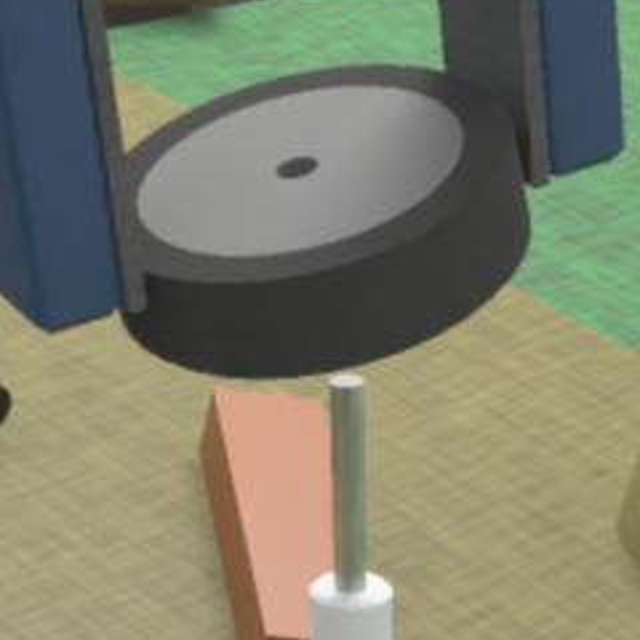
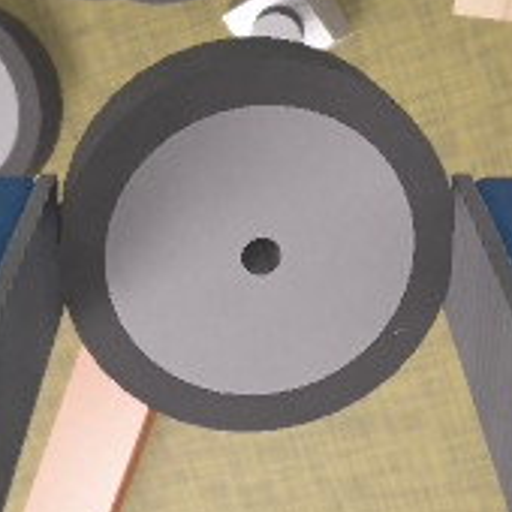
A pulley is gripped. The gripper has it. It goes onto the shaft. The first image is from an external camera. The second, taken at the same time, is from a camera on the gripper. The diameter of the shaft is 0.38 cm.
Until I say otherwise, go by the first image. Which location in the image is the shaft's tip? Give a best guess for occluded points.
[346, 380]

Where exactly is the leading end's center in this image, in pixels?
[321, 266]

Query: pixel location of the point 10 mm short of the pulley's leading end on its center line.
[302, 187]

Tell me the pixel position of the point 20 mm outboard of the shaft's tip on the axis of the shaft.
[343, 210]

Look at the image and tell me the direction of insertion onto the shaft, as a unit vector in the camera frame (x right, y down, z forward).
[0.09, 0.94, 0.34]

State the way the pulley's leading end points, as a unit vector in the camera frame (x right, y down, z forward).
[0.31, 0.82, 0.47]

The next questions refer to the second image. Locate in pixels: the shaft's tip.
[231, 177]

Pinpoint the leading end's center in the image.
[245, 217]

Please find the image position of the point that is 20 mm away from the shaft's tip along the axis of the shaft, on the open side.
[210, 247]

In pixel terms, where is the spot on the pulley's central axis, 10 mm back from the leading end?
[257, 248]

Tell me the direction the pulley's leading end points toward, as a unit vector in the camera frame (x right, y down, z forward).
[-0.10, -0.35, 0.93]

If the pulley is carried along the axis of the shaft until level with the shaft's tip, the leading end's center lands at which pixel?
[258, 168]

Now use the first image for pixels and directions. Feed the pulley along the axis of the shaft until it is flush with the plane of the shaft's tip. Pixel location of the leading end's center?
[324, 390]

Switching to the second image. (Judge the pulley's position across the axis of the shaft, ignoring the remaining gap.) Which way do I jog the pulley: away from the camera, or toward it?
away

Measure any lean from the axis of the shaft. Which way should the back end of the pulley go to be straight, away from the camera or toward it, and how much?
Away from the camera, 9 degrees.

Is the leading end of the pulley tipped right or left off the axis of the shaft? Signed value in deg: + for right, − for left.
-13
